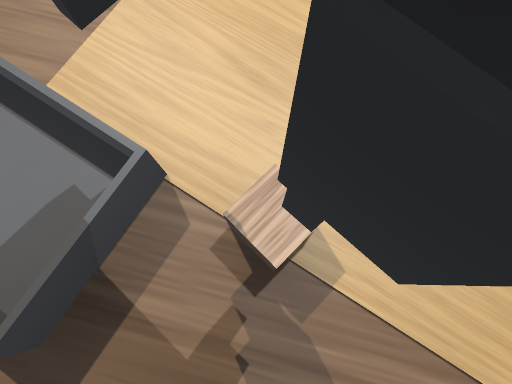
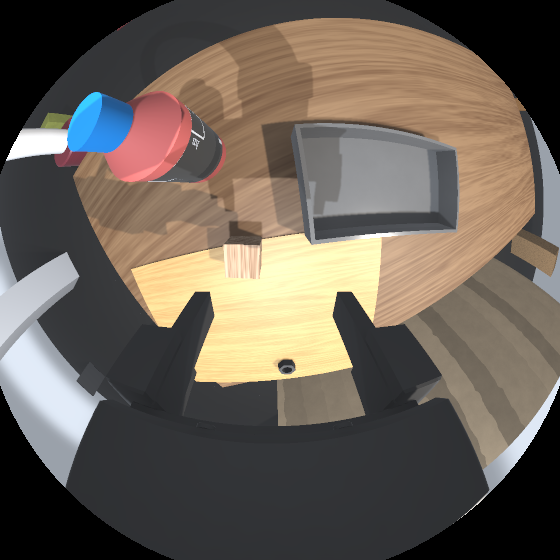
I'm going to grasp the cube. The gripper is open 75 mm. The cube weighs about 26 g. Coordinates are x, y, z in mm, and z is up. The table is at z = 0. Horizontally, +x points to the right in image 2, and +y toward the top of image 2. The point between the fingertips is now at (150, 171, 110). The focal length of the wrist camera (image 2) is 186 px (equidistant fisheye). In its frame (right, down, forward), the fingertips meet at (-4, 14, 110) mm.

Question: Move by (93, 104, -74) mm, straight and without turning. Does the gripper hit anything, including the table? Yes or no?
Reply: No

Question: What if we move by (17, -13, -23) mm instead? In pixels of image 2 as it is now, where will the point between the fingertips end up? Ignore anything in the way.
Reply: (297, 300)

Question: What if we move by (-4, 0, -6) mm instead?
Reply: (267, 298)

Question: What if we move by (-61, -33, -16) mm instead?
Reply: (199, 326)

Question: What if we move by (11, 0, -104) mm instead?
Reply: (283, 250)

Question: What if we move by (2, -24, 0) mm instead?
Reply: (277, 333)

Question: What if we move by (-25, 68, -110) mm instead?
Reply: (249, 189)

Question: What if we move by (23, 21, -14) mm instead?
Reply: (310, 262)

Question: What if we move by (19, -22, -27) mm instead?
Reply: (298, 307)
